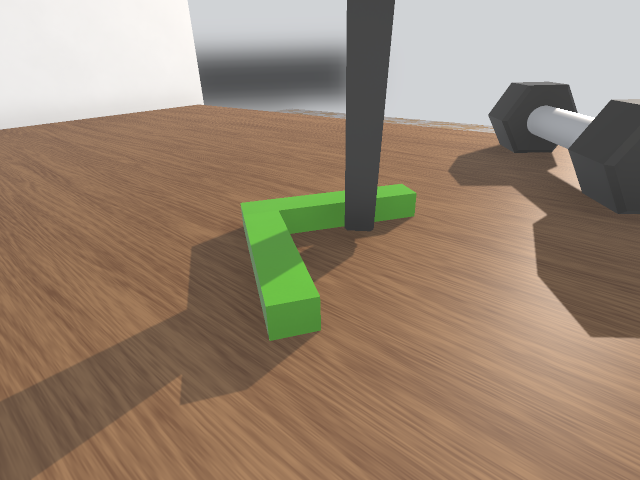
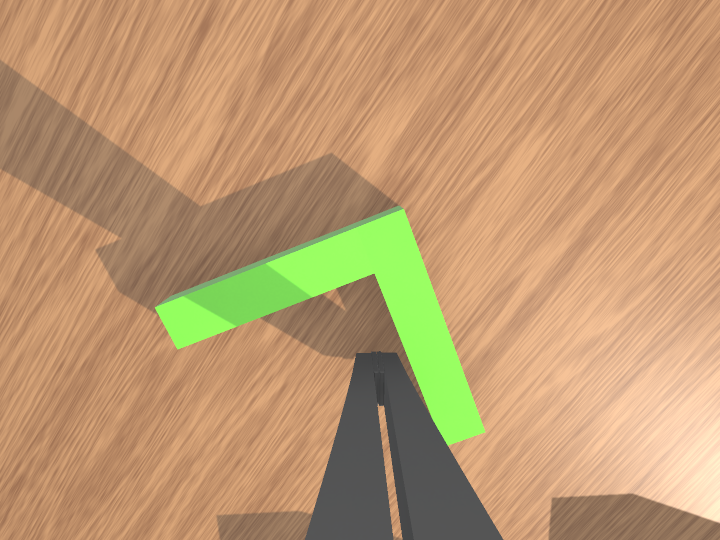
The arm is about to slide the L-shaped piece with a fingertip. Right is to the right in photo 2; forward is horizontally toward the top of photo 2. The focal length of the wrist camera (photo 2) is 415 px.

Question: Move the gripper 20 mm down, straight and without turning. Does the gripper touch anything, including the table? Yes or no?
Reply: Yes

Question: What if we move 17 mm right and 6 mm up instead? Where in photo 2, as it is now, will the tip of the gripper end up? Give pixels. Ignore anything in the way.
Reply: (420, 374)

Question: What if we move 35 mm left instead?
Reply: (286, 367)
